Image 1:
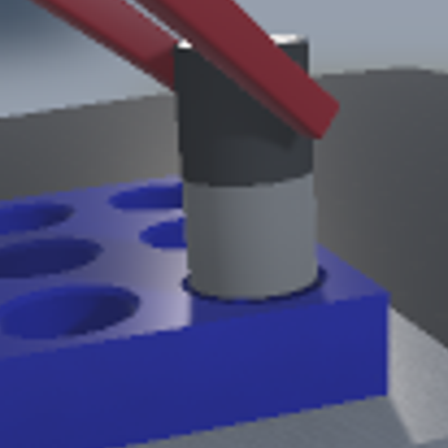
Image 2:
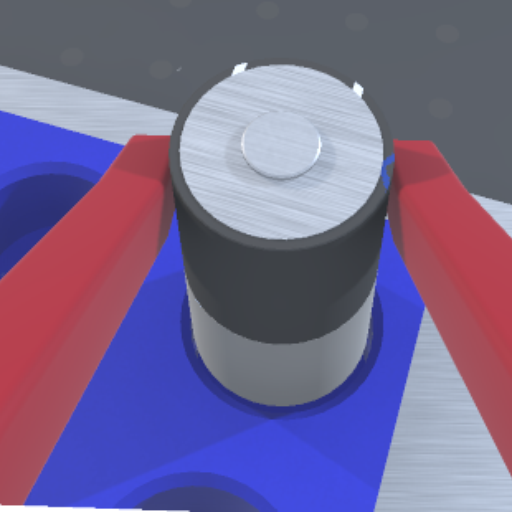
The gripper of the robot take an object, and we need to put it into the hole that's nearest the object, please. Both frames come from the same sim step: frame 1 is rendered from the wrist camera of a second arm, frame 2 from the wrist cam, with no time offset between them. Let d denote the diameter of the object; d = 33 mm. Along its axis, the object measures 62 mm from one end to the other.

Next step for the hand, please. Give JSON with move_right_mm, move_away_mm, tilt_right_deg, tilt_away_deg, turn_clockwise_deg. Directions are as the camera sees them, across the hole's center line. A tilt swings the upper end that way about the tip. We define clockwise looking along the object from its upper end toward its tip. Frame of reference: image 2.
{"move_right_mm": 0.3, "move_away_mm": 0.4, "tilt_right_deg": 0, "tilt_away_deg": 0, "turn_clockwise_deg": 0}

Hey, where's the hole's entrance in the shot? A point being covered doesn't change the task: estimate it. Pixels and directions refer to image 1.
(254, 278)

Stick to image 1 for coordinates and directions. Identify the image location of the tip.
(253, 278)

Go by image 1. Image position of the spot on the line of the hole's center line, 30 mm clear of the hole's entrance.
(248, 164)

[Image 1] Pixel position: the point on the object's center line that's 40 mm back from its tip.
(244, 124)

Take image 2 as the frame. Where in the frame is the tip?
(280, 319)

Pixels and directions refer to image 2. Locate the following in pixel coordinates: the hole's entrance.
(281, 318)

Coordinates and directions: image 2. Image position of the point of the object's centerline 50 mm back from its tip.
(280, 185)

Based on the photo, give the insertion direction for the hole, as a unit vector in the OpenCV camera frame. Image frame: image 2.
[0.03, 0.62, 0.78]

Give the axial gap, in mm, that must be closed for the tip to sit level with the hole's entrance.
0.2 mm

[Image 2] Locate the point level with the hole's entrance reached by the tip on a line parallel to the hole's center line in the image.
(280, 320)

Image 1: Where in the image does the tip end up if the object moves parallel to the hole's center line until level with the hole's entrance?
(253, 278)

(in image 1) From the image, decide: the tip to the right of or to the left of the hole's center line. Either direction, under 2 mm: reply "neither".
neither
